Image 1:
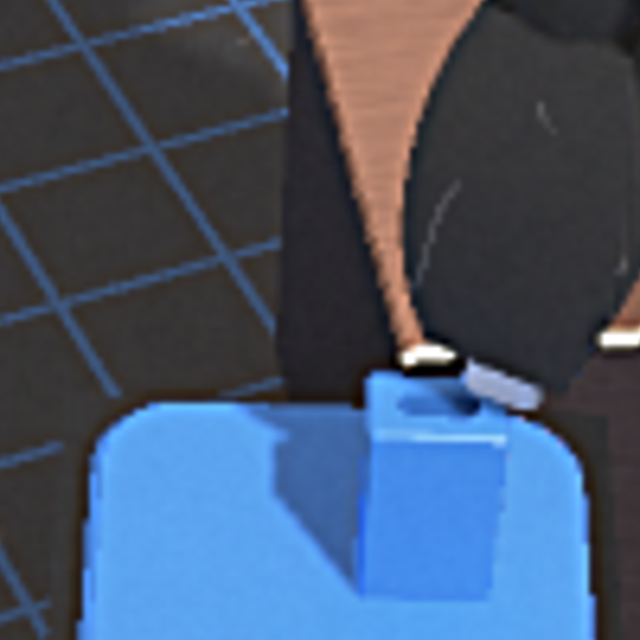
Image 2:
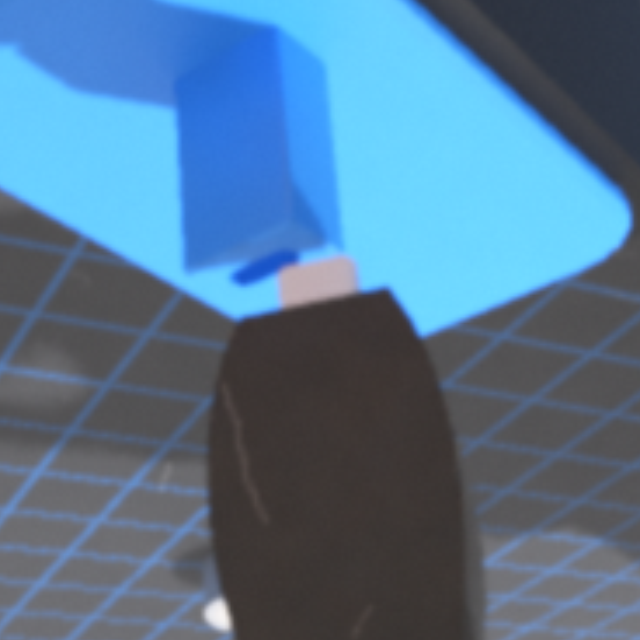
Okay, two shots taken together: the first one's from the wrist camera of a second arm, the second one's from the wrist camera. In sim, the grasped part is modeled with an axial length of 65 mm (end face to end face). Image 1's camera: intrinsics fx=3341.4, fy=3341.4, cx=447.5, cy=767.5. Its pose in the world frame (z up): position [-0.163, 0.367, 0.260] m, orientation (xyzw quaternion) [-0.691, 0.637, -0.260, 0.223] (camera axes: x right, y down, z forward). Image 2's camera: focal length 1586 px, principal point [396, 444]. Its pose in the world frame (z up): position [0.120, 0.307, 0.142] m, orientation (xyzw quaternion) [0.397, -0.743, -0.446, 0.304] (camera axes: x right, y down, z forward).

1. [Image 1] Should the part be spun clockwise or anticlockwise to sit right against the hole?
anticlockwise
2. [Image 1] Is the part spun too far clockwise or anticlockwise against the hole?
clockwise
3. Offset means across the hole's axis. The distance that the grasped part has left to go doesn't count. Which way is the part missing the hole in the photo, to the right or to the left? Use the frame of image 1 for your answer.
It's missing it to the right.
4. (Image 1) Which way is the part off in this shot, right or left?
It's off to the right.
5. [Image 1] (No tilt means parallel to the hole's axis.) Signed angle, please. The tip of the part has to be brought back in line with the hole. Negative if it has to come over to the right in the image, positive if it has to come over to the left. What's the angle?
-3°
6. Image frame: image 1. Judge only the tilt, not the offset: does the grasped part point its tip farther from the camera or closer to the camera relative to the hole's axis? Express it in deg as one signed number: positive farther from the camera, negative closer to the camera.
-1
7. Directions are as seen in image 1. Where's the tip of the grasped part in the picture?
[502, 391]
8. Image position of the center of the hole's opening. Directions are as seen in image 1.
[439, 405]
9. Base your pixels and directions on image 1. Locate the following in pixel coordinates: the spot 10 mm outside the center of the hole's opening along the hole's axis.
[449, 311]
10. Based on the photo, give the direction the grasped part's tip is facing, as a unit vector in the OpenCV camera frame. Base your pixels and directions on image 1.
[-0.12, 0.65, 0.75]
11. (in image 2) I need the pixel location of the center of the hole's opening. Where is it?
[264, 268]
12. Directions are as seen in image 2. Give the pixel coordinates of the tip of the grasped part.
[316, 269]
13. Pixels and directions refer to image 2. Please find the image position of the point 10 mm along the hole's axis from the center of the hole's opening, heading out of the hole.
[272, 381]
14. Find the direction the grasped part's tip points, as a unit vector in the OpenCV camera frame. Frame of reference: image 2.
[-0.13, -0.88, 0.45]
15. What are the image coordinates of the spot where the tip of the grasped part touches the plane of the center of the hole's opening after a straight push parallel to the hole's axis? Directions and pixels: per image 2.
[314, 246]
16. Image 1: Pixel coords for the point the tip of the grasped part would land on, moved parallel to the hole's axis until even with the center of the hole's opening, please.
[499, 409]
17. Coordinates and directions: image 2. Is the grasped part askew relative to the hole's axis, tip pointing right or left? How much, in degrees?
2° left
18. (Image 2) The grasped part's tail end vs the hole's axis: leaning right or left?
Right
